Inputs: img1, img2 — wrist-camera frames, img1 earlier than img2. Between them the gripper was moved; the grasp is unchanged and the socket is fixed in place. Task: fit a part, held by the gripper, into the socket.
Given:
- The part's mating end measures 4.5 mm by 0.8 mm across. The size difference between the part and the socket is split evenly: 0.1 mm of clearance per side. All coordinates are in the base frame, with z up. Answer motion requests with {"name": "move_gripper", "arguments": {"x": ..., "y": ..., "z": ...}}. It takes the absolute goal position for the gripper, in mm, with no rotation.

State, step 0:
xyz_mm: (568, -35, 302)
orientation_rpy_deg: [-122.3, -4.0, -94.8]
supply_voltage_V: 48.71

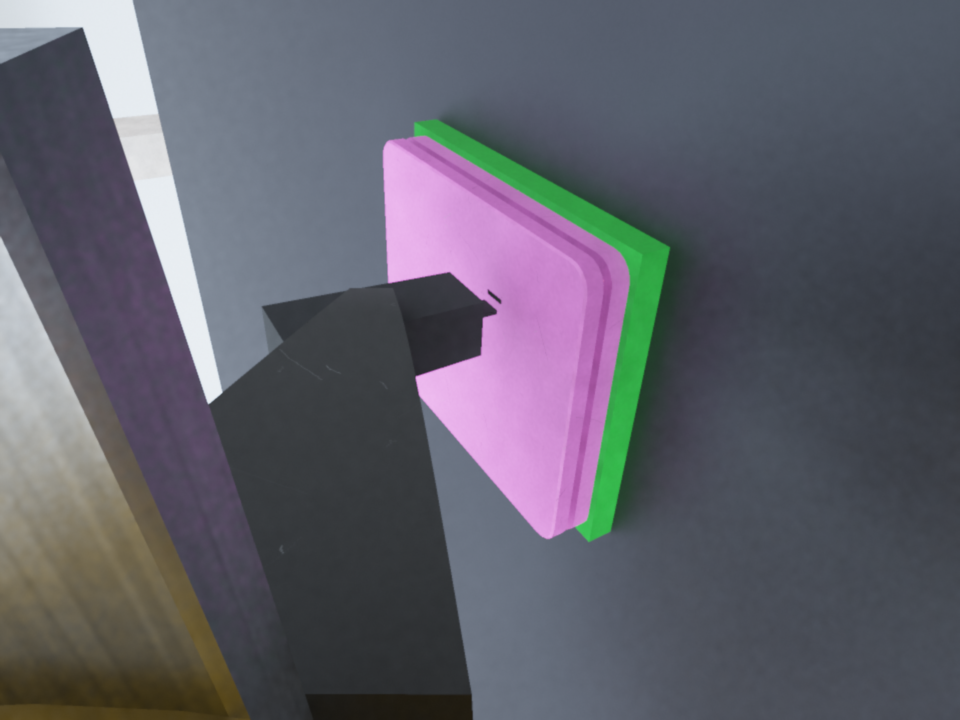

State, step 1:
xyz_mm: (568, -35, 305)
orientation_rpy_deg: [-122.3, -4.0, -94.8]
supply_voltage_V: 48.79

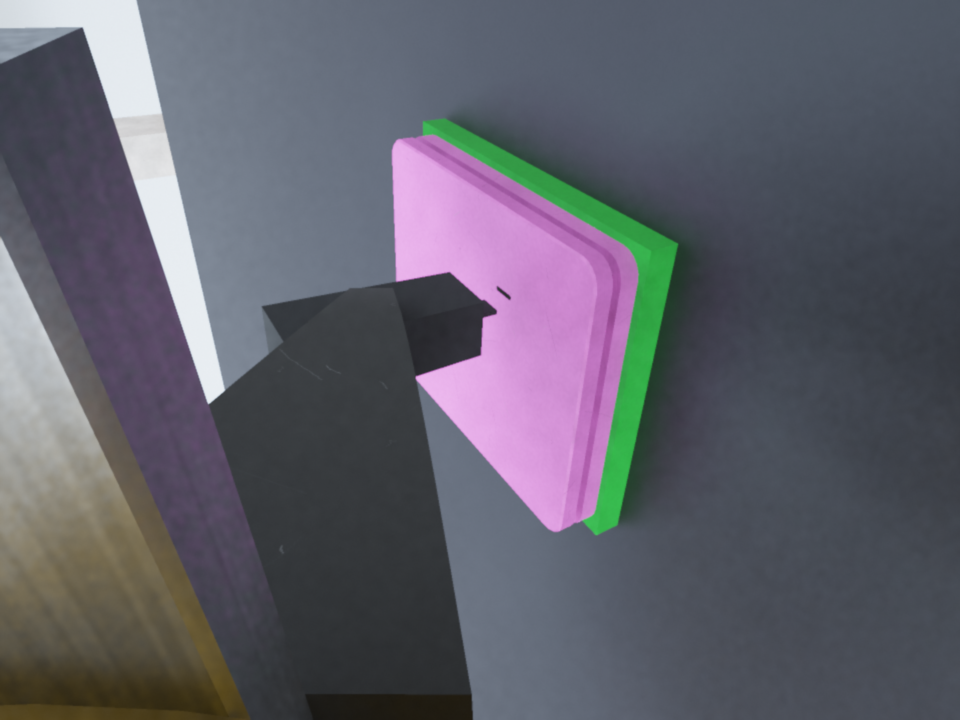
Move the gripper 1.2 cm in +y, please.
{"name": "move_gripper", "arguments": {"x": 568, "y": -23, "z": 305}}
